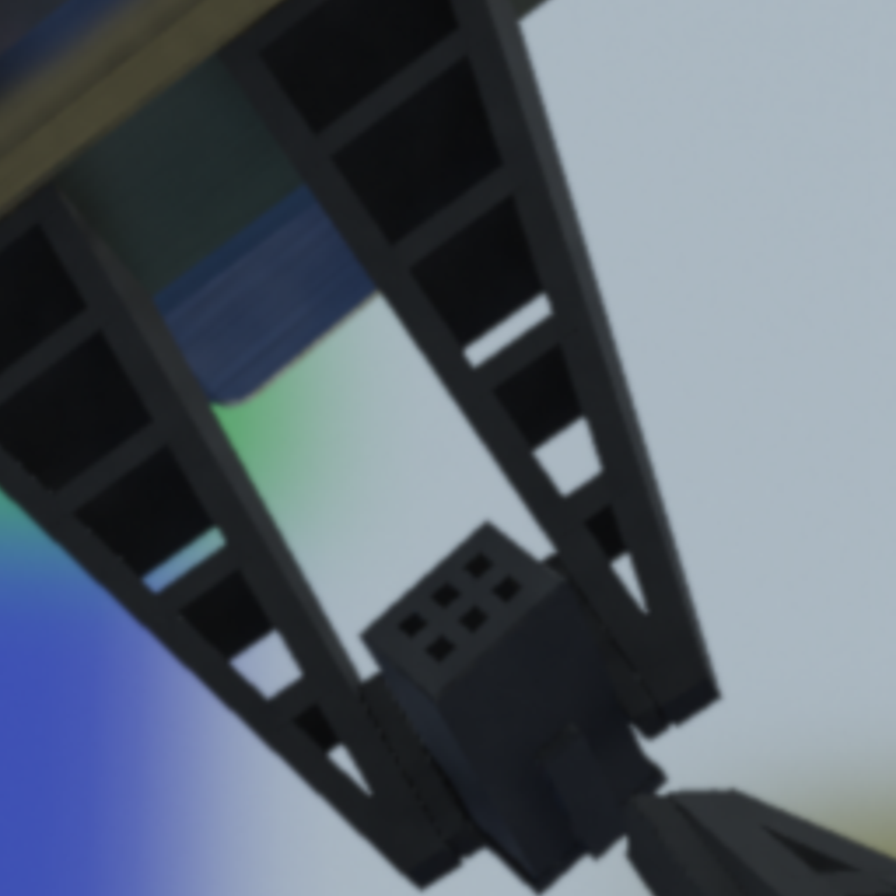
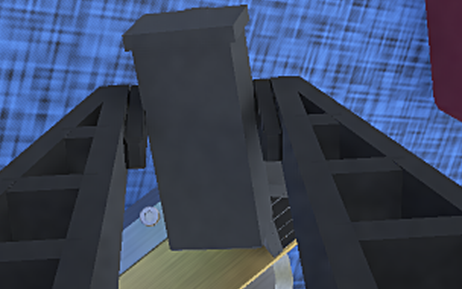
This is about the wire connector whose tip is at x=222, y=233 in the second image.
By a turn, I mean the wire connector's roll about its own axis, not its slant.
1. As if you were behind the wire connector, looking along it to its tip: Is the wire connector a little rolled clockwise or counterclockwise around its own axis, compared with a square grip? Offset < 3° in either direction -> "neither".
Clockwise

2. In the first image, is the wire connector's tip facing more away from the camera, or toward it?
Toward
